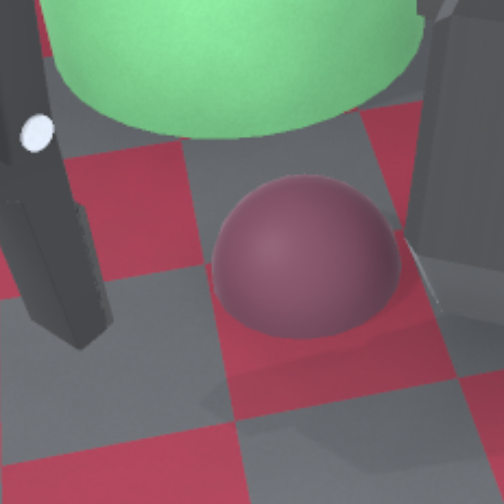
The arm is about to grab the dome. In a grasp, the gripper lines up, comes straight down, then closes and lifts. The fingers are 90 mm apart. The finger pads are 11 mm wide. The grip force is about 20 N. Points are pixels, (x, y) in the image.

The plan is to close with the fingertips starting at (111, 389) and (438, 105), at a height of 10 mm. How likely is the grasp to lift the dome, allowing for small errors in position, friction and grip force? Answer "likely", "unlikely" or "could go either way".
could go either way
